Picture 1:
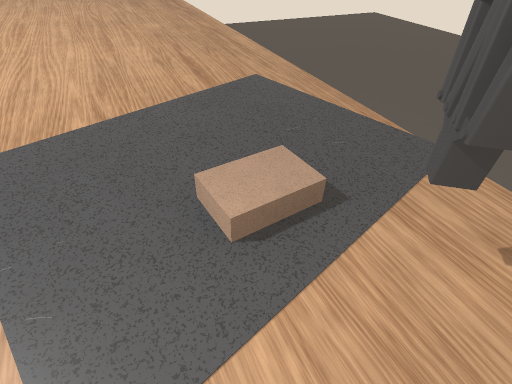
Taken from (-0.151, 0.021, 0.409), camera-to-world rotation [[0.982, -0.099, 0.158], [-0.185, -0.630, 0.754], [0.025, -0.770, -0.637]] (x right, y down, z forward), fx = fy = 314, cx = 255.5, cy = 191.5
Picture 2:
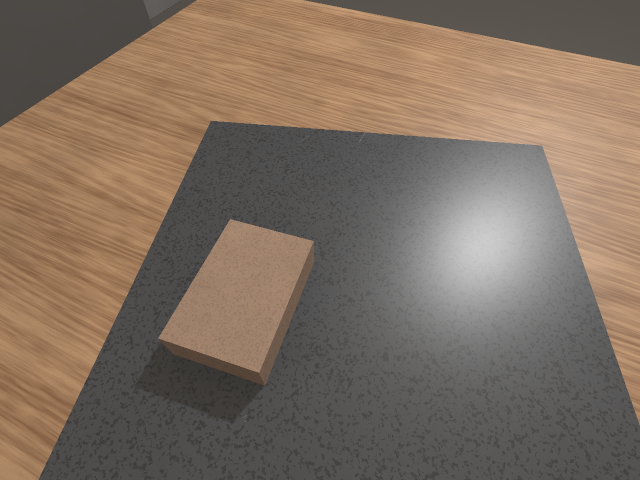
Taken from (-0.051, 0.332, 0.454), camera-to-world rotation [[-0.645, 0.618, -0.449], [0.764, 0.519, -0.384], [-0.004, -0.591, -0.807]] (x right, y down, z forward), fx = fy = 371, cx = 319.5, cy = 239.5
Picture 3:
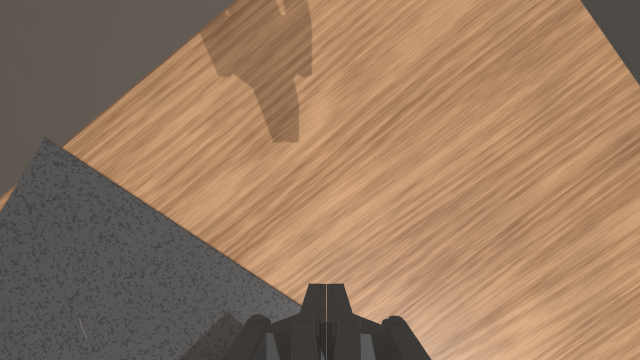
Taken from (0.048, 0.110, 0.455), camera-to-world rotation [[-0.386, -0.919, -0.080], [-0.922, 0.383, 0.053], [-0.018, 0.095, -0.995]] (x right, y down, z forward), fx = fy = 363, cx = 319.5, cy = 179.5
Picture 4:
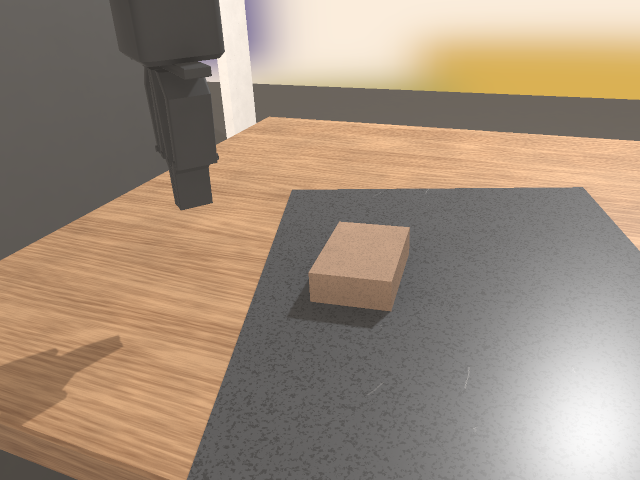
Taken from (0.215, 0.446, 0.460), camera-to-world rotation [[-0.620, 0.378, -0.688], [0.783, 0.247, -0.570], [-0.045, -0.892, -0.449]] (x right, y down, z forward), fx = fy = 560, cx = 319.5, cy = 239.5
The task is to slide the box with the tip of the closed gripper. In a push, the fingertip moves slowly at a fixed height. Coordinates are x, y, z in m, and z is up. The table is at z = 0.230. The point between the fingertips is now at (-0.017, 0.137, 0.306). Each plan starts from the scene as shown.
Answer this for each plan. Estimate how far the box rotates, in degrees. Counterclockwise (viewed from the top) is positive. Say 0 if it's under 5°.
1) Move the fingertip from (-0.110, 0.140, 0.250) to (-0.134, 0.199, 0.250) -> -27
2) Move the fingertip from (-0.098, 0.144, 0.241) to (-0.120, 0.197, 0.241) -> -23
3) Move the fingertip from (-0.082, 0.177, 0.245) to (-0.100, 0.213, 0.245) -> 0
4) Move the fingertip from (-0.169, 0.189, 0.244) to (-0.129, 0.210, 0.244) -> 0
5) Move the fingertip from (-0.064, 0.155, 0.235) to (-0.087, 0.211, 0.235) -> 20
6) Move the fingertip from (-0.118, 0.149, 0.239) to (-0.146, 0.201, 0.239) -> -34
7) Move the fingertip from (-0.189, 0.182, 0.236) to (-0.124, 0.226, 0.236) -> -15
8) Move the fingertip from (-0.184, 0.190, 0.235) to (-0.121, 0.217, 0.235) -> 0
